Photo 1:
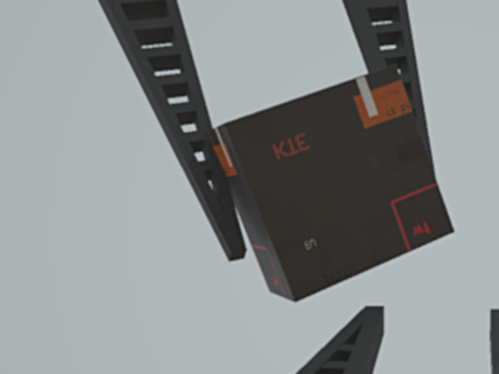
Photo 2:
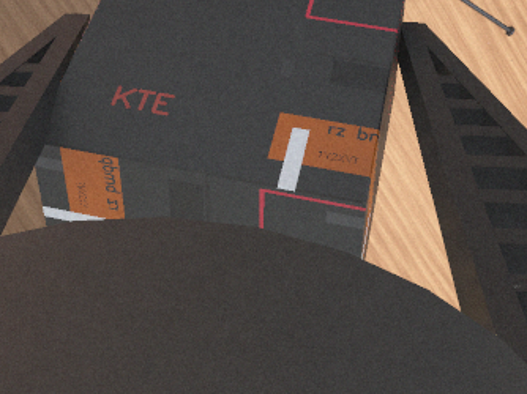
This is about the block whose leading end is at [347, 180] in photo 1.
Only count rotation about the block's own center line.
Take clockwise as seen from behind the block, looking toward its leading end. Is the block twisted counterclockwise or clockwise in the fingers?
clockwise
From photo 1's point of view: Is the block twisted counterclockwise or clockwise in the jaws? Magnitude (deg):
counterclockwise, 11°
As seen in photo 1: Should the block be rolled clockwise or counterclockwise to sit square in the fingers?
clockwise
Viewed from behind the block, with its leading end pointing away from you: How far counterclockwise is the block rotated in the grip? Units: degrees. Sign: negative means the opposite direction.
-11
